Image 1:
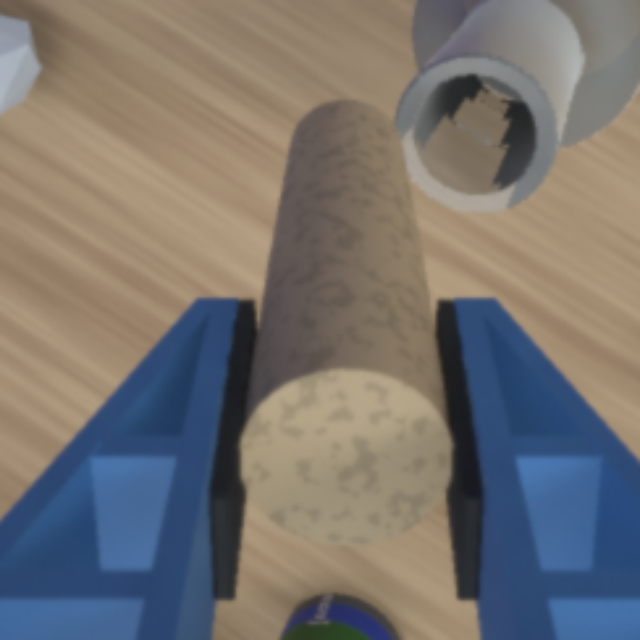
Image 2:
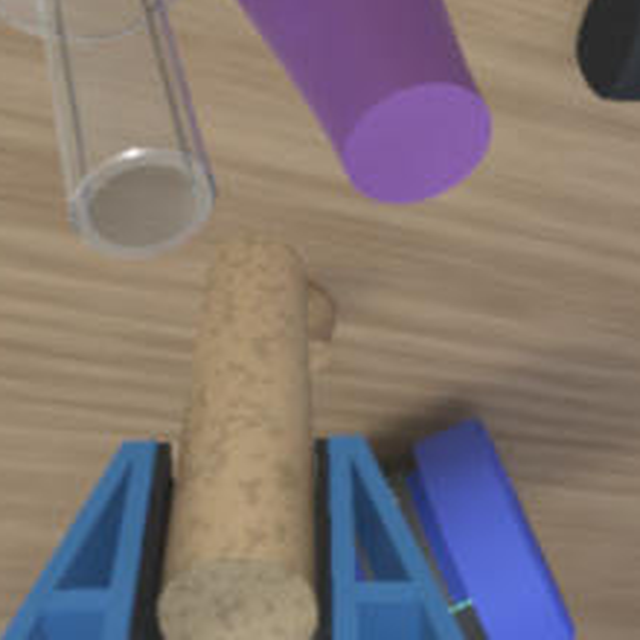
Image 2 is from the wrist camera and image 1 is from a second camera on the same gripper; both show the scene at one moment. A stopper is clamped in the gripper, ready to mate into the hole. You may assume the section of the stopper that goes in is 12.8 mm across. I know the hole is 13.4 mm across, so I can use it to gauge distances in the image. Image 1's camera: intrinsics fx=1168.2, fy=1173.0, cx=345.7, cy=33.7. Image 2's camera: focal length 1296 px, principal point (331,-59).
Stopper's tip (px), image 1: (346,152)
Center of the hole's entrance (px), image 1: (474,135)
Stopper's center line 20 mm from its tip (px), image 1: (346,256)
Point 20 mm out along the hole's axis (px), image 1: (443,191)
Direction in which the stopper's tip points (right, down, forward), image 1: [0.00, -0.34, 0.94]
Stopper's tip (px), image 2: (256,274)
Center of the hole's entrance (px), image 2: (144,206)
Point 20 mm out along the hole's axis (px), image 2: (171,333)
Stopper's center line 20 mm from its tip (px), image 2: (249,400)
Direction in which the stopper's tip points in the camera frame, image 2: [-0.02, -0.40, 0.91]
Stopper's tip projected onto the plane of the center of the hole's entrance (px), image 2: (232,195)
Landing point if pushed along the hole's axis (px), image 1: (375,119)
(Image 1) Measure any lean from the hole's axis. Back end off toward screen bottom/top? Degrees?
Toward screen bottom, 9.4°
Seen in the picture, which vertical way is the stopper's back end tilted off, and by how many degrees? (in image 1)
Down, 9.4°
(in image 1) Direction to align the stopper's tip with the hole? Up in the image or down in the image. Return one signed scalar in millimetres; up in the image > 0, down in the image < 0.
-1.0
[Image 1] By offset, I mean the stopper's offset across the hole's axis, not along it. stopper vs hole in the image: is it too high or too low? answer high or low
high
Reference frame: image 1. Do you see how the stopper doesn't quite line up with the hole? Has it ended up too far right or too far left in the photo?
It's ended up too far left.
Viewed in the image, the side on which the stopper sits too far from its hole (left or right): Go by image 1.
Left
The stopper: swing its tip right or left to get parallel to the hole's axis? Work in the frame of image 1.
Right
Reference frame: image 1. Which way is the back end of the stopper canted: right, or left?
It's canted right.
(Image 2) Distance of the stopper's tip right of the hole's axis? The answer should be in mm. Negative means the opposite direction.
10.7
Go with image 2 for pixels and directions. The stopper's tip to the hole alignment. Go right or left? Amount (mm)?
10.7 mm left
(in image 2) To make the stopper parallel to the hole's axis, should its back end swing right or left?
Right
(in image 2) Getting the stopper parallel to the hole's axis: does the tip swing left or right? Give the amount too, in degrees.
12.8° left
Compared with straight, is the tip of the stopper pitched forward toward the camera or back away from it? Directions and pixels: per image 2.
The tip is pitched back away from the camera.
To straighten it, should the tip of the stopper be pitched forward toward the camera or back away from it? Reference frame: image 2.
The tip should be pitched forward toward the camera.
